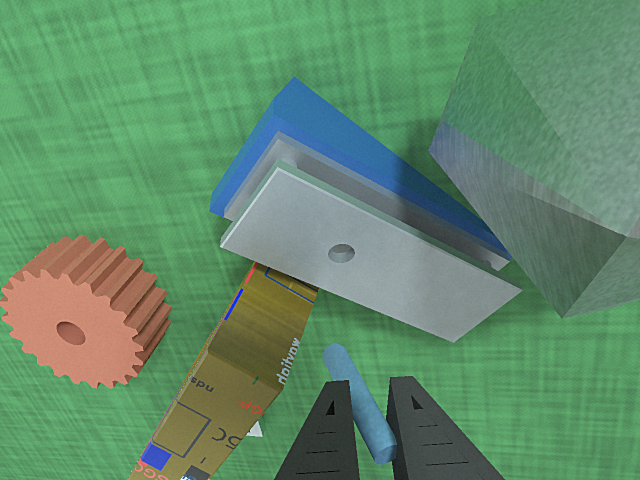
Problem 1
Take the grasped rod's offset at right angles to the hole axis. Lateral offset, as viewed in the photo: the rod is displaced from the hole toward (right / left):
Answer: Left

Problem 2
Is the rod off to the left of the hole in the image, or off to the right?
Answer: It's off to the left.

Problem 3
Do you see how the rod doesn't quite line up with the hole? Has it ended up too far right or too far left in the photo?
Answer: It's ended up too far left.

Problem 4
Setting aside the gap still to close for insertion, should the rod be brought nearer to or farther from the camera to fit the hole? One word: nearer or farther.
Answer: nearer

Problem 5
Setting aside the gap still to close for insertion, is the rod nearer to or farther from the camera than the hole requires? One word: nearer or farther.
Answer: farther

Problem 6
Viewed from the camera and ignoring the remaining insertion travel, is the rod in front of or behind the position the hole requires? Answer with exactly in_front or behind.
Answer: behind

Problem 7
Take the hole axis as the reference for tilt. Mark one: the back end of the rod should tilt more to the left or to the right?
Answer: left

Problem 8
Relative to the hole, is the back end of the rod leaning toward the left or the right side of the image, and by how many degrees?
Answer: Toward the right side, 19.1 degrees

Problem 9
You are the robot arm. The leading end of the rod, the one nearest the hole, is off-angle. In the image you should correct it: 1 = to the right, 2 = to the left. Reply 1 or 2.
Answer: 1

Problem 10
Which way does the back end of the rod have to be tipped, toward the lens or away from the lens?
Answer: Away from the lens

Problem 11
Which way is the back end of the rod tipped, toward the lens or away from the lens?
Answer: Toward the lens

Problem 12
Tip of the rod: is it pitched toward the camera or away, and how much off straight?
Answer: Away, 4.3°
